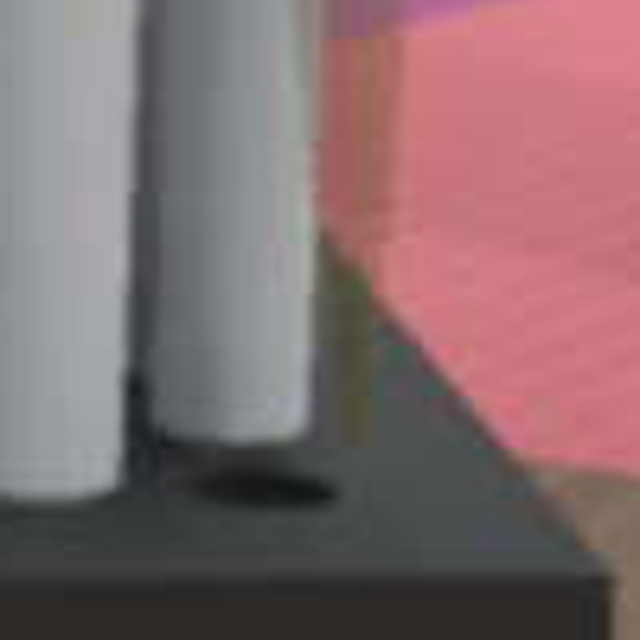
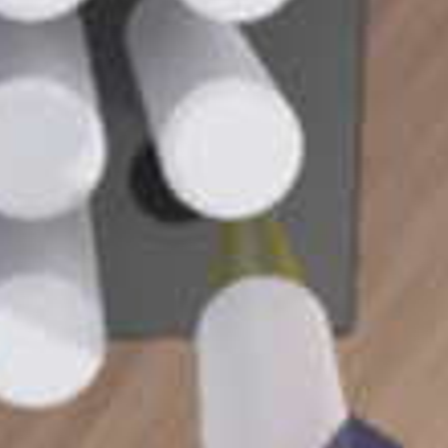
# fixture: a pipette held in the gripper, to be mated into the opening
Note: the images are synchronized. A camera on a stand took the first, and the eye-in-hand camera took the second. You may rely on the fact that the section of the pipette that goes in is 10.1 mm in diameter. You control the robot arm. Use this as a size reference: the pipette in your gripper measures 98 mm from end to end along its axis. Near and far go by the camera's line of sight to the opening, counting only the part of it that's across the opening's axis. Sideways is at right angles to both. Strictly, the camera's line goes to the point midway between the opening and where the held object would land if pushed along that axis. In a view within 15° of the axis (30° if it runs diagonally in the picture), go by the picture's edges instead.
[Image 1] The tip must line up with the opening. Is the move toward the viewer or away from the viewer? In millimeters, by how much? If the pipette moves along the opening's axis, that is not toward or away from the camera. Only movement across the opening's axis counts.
4 mm toward
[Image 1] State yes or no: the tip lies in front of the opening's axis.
No
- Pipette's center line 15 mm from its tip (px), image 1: (352,236)
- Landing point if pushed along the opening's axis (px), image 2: (238,154)
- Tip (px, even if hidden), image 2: (241,160)
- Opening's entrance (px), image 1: (263,490)
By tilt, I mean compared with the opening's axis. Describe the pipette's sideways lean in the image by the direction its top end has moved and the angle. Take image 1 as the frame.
Left, 3°
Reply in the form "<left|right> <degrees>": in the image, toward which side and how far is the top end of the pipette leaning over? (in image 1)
left 3
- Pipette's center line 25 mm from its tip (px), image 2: (252,249)
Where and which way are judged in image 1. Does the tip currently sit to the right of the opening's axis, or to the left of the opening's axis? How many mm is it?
6 mm right
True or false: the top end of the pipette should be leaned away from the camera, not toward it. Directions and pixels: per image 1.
True
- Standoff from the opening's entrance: 3 mm
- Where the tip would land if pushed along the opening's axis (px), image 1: (352,481)
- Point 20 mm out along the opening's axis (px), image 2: (193,227)
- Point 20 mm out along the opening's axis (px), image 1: (274,210)
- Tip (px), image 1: (354,438)
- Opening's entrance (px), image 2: (176,178)
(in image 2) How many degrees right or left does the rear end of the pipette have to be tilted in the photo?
6° right.
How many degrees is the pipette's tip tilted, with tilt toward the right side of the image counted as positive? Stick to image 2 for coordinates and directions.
6°
